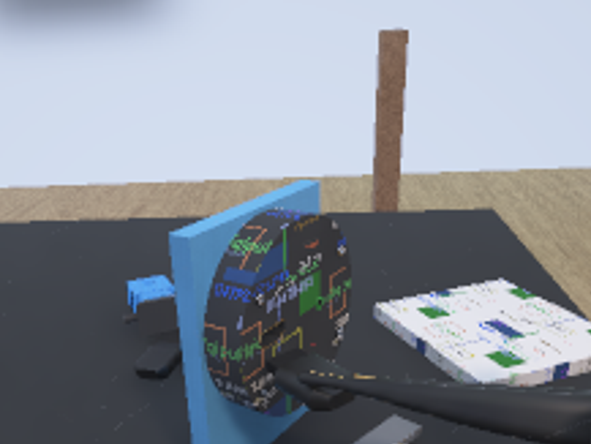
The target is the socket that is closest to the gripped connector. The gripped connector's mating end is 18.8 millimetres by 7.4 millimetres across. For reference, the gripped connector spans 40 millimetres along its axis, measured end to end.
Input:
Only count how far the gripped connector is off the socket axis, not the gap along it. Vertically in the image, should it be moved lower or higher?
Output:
Higher
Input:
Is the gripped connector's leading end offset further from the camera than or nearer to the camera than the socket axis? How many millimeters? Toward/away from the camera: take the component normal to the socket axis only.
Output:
Unclear from this view: somewhere between 5 mm nearer and 5 mm further. I'd look again from closer, or from another side.
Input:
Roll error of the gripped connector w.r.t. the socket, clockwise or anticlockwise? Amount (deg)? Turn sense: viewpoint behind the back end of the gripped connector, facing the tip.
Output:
Hard to tell from this view: probably between 6° clockwise and 24° anticlockwise. A closer look or another angle would help.
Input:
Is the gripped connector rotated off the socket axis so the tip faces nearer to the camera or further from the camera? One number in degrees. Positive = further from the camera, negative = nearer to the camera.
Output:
+14
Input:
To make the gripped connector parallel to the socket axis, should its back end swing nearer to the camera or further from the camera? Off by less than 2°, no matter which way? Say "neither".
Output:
Further
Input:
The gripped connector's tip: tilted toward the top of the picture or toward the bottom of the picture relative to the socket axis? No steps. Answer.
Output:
Up
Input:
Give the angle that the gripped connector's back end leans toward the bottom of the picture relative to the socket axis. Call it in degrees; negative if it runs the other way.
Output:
+11
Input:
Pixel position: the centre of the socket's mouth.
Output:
[272, 335]
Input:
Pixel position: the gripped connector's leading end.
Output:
[281, 360]
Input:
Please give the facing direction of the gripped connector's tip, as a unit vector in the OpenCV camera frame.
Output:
[-0.58, -0.39, 0.71]
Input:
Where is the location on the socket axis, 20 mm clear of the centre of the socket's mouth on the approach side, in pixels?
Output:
[310, 345]
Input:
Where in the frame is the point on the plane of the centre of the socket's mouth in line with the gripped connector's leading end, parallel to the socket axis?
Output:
[268, 357]
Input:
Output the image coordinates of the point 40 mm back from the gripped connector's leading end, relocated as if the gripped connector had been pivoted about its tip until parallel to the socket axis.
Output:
[360, 383]
